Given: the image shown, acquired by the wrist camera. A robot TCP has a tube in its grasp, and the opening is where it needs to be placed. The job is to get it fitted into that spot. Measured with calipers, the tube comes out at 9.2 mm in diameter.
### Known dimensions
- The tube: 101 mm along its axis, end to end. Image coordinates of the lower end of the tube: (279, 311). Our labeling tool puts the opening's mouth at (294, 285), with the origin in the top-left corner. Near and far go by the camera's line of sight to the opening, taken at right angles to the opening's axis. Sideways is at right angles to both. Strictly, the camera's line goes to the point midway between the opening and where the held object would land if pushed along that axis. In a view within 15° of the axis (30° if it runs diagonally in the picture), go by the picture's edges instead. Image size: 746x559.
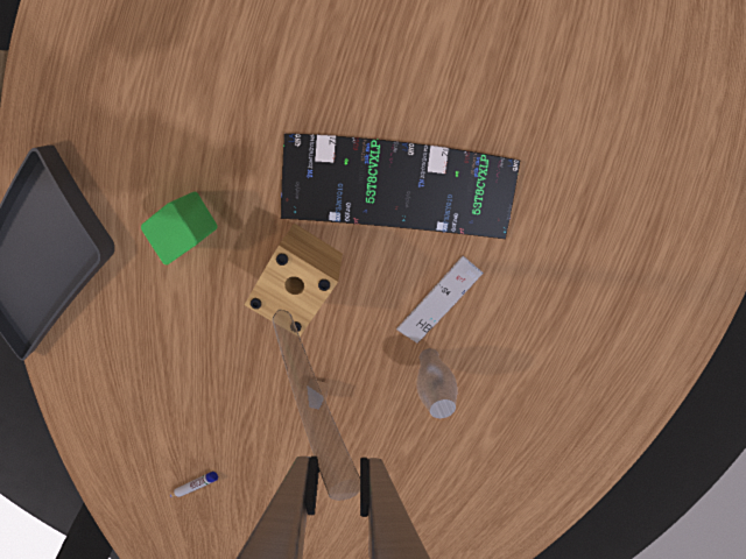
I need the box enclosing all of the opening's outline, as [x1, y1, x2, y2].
[284, 276, 304, 294]
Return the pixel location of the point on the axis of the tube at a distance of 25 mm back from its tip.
(288, 338)
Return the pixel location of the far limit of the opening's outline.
(291, 294)
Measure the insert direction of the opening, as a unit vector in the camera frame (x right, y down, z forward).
[-0.02, -0.40, 0.92]
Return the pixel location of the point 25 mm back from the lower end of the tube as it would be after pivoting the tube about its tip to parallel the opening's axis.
(267, 340)
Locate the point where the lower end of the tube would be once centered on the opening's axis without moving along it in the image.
(282, 315)
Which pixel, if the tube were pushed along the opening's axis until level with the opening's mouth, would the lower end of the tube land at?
(292, 282)
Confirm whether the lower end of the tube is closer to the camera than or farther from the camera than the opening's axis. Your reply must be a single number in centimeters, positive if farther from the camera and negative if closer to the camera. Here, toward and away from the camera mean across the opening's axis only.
-0.1
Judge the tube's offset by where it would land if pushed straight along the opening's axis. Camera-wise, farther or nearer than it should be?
Nearer
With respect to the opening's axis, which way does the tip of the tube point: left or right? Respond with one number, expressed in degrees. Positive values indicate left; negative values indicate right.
18
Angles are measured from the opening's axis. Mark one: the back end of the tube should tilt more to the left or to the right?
left
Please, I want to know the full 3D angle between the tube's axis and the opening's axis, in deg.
20
